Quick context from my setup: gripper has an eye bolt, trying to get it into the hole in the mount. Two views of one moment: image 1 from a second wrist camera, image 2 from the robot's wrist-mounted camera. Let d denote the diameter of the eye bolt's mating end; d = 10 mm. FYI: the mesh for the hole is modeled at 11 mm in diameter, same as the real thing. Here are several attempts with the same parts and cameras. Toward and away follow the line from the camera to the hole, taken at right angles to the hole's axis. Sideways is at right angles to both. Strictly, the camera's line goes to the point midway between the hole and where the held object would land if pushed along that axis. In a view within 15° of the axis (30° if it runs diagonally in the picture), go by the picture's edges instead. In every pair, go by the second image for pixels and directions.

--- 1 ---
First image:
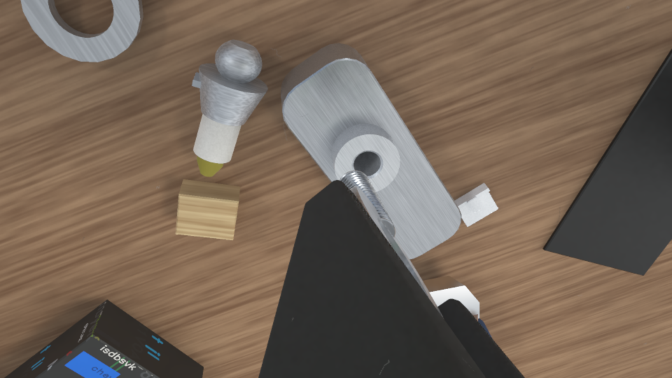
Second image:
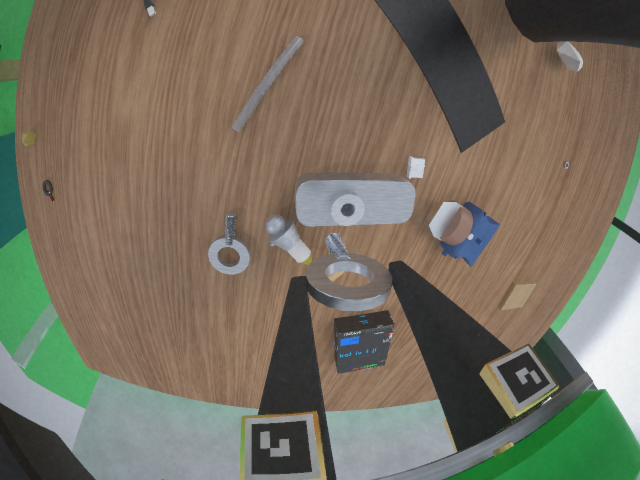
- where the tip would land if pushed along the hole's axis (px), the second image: x=324, y=213

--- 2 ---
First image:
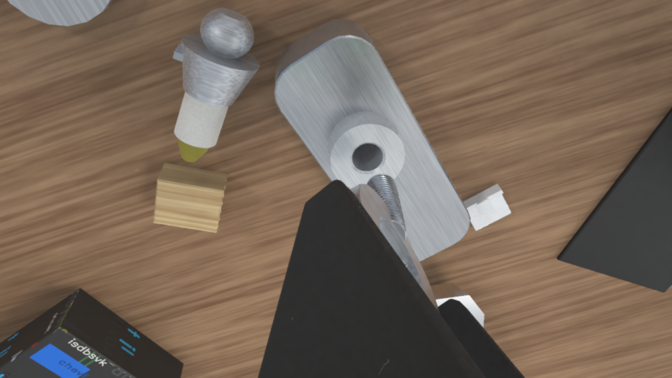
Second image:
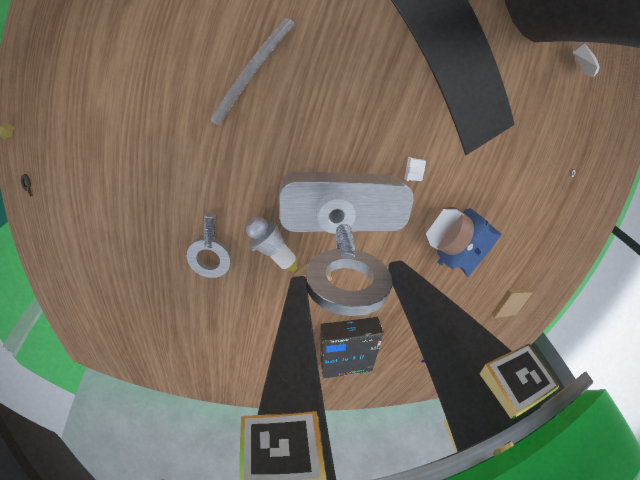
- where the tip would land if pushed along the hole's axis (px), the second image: x=337, y=215

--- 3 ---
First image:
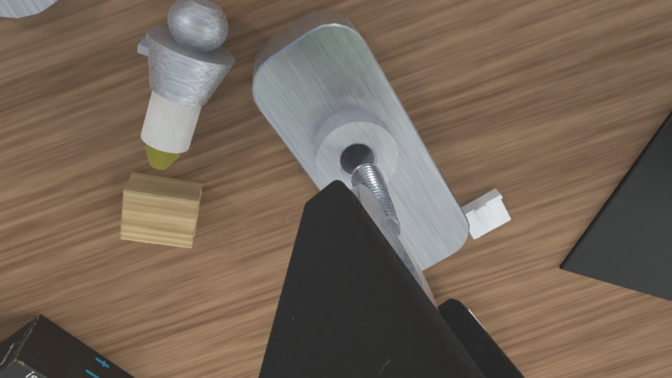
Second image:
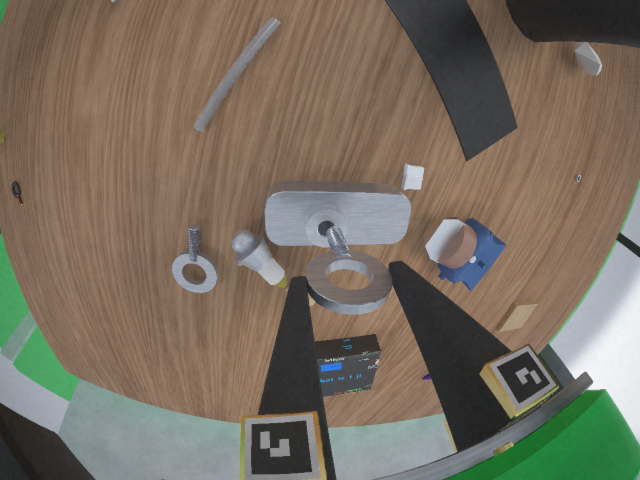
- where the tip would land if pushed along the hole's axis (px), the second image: x=332, y=229

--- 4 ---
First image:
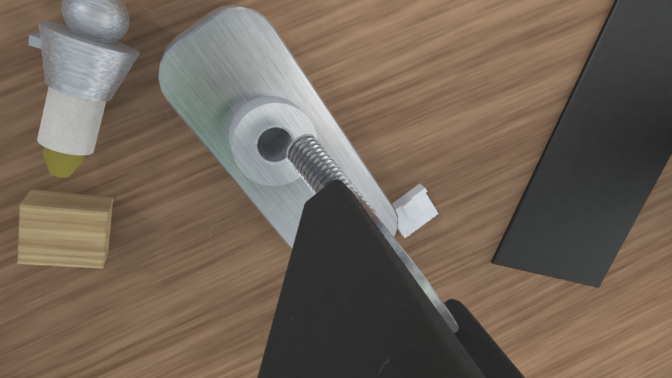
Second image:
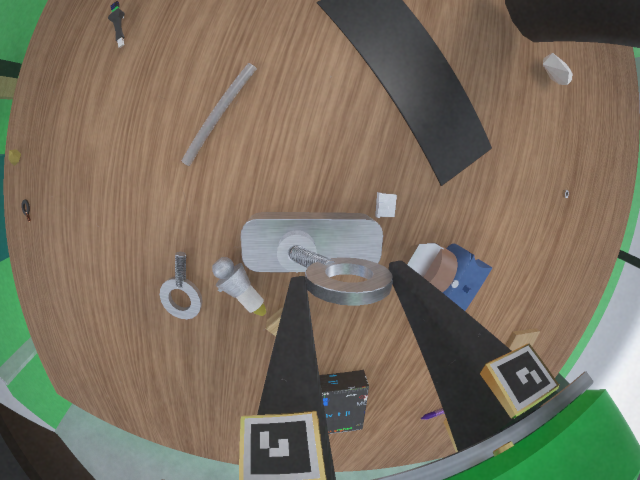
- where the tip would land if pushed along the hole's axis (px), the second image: x=296, y=245
